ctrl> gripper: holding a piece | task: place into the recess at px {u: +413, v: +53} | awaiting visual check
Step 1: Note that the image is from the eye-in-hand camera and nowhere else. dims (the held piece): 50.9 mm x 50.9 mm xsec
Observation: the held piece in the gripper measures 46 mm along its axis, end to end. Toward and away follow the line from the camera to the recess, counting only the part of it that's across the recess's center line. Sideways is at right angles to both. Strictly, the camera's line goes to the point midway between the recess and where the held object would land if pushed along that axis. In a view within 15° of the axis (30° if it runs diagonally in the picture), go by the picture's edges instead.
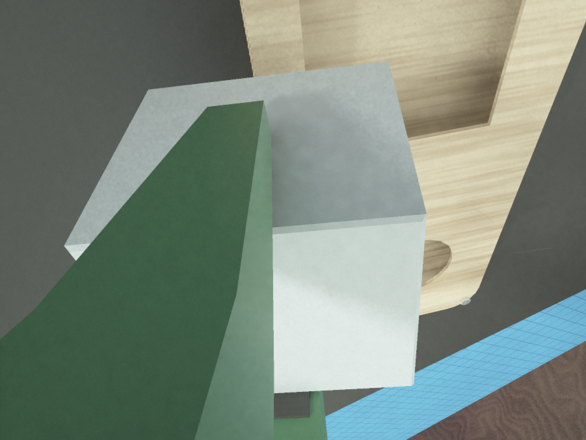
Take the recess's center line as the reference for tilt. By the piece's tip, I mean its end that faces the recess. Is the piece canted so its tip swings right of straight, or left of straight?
Right
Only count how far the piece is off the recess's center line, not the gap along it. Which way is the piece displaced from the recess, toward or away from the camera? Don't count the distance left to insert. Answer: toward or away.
away
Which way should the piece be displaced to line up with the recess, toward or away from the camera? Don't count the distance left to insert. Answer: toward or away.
toward
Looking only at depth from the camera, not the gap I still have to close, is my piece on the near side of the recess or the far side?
It's on the far side.
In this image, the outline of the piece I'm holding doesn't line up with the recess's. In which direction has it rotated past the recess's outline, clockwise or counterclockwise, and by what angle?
Counterclockwise, 3°.
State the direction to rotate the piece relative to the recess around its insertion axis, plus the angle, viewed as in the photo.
clockwise, 3°
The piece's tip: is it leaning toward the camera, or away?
away
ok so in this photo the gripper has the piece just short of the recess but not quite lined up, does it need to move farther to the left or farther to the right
farther to the right
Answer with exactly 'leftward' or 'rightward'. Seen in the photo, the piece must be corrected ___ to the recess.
rightward
